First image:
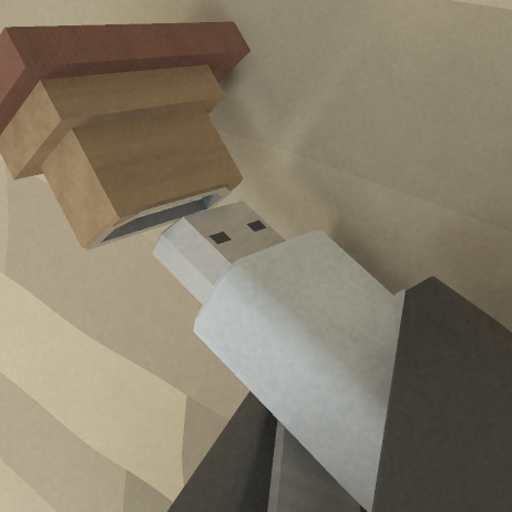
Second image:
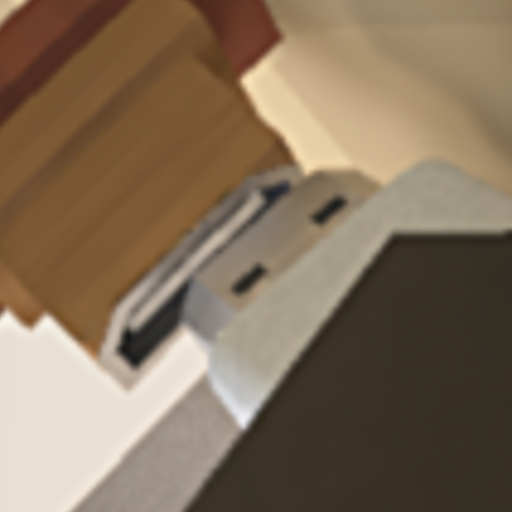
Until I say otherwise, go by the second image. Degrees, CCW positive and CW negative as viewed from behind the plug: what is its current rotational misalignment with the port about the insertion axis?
-6°

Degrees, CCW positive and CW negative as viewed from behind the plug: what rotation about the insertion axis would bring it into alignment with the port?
6°

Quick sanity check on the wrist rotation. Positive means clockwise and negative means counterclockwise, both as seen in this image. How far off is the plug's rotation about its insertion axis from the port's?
6°

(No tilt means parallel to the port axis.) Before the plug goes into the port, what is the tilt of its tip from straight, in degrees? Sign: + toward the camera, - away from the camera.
-21°

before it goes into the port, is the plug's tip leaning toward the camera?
no

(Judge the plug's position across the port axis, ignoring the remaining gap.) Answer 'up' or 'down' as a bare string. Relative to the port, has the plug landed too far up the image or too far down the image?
up

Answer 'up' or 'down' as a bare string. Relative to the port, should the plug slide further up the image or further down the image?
down

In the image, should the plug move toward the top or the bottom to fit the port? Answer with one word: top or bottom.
bottom

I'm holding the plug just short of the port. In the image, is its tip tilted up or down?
Down
